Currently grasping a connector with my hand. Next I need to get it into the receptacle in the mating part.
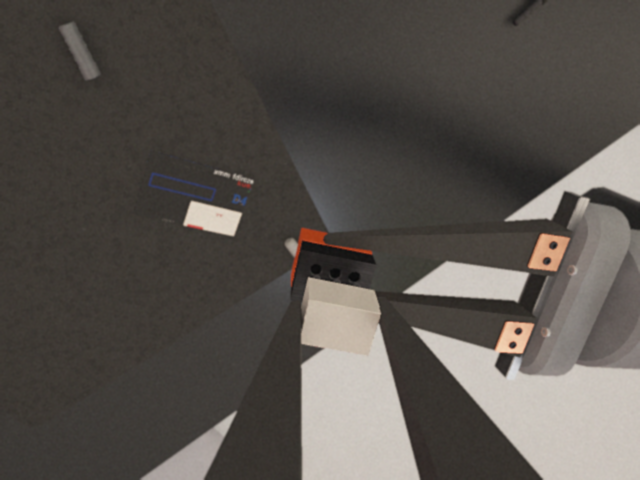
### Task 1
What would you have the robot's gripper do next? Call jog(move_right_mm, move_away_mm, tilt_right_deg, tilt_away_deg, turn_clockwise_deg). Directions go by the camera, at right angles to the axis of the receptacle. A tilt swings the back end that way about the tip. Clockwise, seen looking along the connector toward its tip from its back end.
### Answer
jog(0.1, -0.2, 0, 0, 0)
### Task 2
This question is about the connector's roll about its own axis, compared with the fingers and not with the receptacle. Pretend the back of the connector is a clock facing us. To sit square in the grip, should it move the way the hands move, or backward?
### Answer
It should move backward, 15°.
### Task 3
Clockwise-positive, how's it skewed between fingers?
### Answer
+15°
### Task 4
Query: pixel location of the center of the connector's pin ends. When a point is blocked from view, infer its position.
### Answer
(334, 291)
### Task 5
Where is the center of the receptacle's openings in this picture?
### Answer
(333, 282)
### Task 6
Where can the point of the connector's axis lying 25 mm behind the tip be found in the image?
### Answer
(338, 322)
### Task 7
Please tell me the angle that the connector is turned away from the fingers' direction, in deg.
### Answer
0°
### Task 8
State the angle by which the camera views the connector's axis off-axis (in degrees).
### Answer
26°
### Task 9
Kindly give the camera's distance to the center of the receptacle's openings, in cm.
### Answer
21.1 cm
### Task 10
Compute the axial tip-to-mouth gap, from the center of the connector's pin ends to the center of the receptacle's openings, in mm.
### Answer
8 mm
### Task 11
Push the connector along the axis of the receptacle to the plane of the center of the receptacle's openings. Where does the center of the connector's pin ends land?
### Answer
(332, 283)
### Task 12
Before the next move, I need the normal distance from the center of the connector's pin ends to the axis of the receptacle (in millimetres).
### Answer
0 mm
